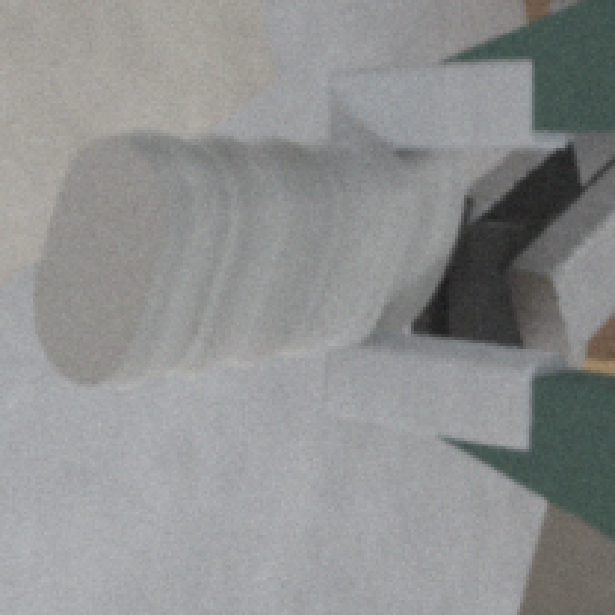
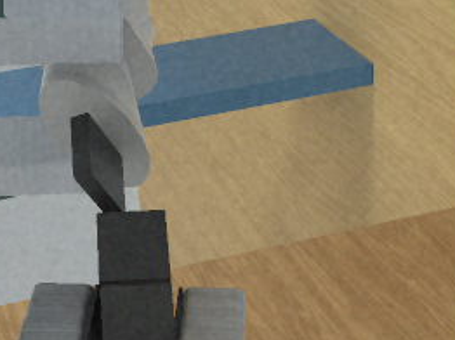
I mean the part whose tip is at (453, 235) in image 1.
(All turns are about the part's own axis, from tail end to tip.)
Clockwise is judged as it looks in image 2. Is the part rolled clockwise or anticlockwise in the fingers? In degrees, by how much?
anticlockwise, 23°

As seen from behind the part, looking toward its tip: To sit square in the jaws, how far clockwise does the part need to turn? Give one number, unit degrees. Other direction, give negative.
-23

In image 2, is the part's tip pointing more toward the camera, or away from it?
toward

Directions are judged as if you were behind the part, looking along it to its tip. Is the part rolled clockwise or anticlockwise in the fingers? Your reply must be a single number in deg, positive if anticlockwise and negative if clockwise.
-23
